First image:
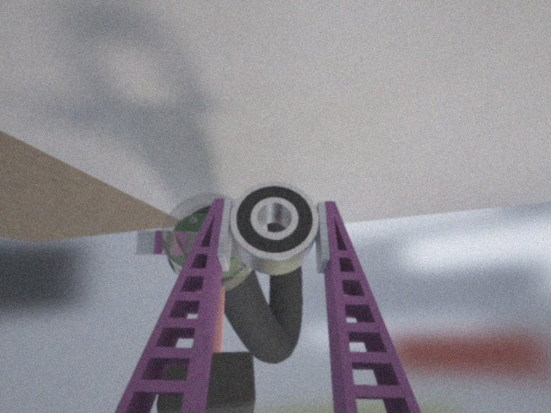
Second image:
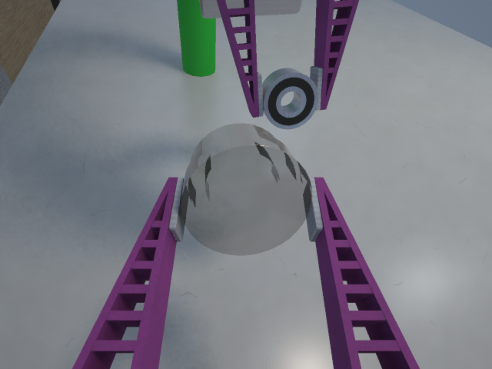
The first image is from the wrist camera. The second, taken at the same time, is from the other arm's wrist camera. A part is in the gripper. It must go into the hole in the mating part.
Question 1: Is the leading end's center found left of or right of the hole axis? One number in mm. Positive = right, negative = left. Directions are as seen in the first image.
22.5
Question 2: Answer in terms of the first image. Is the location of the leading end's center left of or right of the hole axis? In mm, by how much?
22.5 mm right
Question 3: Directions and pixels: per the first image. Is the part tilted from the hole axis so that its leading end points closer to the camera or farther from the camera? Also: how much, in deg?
2° farther
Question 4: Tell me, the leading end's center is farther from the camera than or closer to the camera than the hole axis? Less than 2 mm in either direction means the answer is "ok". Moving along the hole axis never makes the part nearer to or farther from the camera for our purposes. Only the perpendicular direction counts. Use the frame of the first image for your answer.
Closer
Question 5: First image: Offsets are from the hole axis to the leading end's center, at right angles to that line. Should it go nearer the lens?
No
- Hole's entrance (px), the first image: (206, 228)
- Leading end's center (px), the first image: (273, 235)
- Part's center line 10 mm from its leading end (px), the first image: (274, 220)
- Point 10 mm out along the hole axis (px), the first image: (201, 215)
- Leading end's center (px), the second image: (291, 102)
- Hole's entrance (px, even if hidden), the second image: (238, 170)
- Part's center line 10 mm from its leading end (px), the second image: (285, 96)
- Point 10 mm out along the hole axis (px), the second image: (235, 159)
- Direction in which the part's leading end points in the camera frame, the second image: [0.14, 0.53, -0.84]
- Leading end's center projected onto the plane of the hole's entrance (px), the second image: (312, 119)
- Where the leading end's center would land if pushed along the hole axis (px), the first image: (272, 268)
